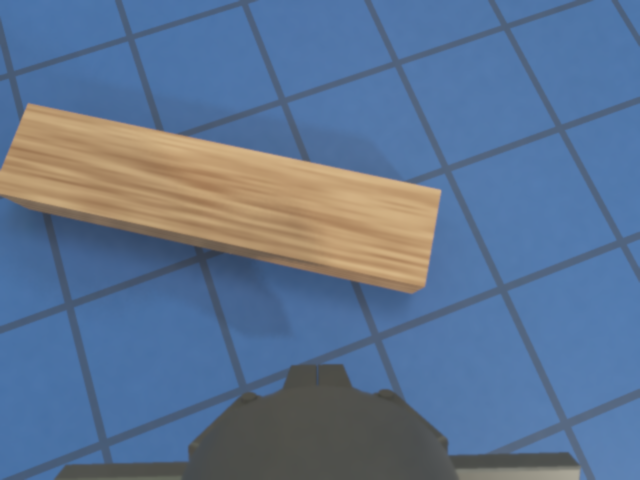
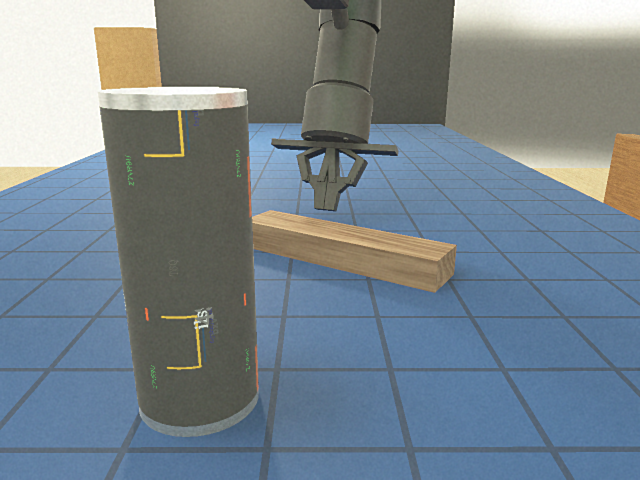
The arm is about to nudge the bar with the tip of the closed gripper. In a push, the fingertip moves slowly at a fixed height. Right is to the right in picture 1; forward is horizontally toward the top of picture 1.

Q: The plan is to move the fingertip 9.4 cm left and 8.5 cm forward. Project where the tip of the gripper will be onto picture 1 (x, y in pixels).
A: (80, 155)

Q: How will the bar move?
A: It slides, and turns clockwise by about 15° (seen from above).

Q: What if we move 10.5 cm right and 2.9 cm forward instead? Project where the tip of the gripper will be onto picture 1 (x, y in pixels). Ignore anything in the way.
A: (599, 297)

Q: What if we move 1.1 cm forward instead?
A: (317, 347)

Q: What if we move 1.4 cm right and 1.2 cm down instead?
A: (353, 376)
